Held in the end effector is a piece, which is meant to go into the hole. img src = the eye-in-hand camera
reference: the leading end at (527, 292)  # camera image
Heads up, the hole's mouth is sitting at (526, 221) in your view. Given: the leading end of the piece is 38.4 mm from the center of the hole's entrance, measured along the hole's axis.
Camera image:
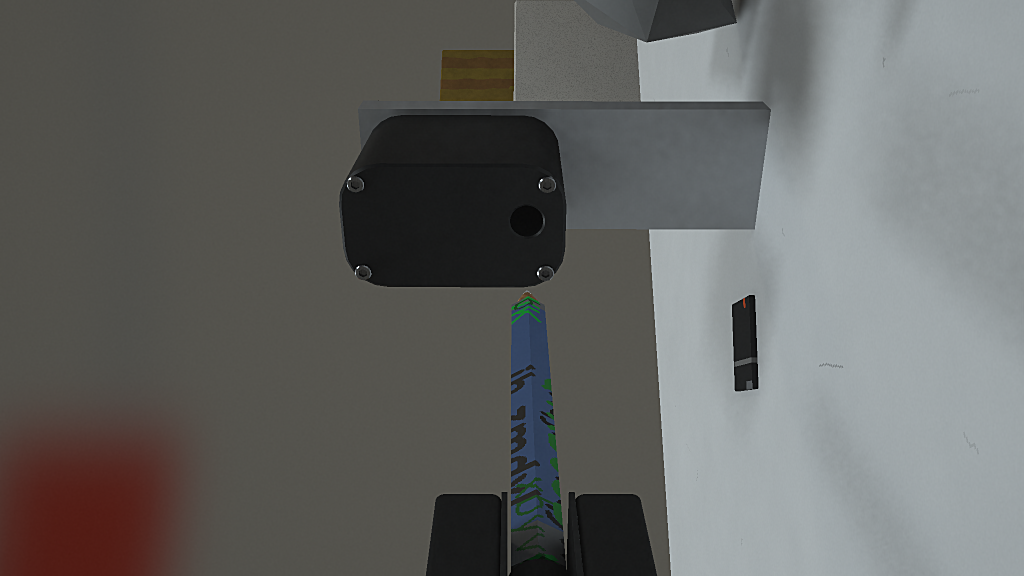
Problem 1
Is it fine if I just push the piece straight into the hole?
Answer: Not yet. Tilt the piece's tail end 3° away from the camera, pivoting on its leading end. Move the piece 0.3 cm toward the camera. Then slide it straight in.
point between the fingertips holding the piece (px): (537, 547)
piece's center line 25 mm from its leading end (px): (528, 339)
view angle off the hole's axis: 22°
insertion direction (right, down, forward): [0.01, -0.45, 0.89]
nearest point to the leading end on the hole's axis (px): (527, 282)
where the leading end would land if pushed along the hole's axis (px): (526, 230)
